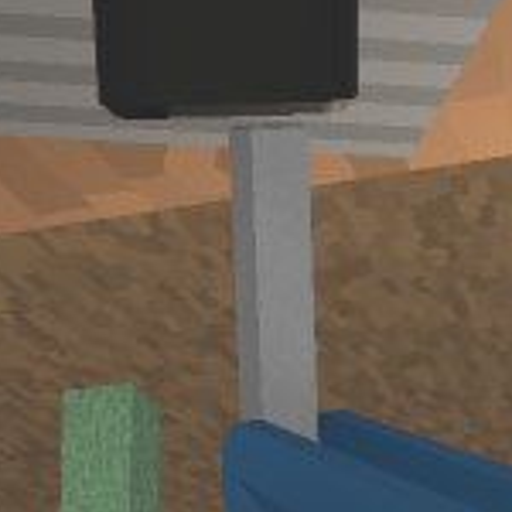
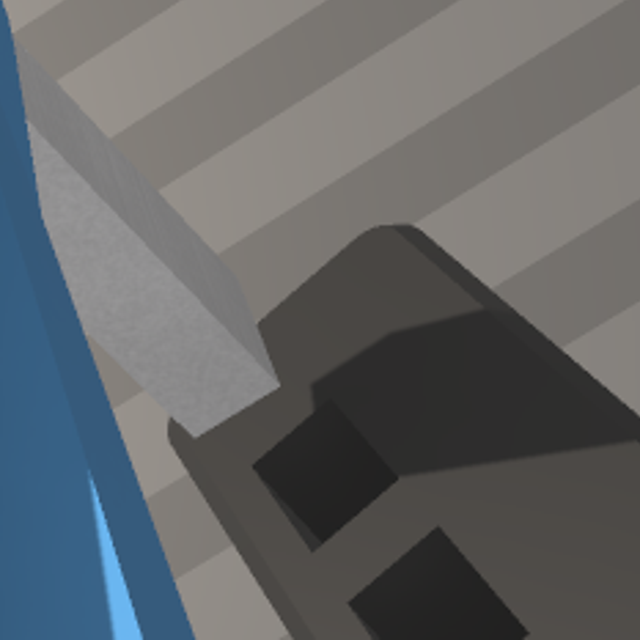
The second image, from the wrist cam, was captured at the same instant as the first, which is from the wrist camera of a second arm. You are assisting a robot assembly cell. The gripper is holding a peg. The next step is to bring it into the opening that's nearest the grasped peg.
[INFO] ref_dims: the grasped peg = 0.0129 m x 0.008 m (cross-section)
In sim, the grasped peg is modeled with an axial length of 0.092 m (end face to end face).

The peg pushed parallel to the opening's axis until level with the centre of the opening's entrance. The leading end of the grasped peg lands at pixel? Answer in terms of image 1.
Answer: (265, 57)
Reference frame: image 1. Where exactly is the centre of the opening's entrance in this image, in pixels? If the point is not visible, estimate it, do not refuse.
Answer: (265, 65)
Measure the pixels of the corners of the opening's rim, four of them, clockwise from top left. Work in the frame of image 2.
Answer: (251, 465), (330, 397), (399, 479), (312, 553)
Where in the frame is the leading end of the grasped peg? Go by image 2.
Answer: (221, 360)
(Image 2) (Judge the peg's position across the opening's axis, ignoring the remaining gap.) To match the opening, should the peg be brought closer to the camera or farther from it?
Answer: Closer
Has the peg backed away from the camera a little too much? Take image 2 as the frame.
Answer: Yes
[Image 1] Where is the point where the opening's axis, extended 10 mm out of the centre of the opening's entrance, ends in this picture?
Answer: (266, 138)
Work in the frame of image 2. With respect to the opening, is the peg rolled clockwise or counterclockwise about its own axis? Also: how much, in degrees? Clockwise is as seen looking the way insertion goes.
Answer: Clockwise, 13°
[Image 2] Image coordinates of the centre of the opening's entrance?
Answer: (321, 472)
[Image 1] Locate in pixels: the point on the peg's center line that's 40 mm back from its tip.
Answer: (277, 401)
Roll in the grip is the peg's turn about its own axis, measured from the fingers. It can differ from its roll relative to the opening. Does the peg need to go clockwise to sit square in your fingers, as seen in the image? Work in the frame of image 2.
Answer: Yes
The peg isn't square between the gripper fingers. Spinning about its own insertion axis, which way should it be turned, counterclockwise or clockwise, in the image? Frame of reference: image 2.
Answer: clockwise
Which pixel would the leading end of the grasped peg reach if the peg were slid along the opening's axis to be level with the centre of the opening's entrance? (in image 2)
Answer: (289, 435)
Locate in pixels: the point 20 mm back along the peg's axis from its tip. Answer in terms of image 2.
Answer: (80, 214)
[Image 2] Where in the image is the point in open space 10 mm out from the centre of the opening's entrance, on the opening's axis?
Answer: (246, 389)
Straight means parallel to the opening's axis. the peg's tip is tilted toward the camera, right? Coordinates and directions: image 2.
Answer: no
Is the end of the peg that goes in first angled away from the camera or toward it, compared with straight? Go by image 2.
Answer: away
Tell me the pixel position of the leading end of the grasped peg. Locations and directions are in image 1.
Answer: (266, 123)
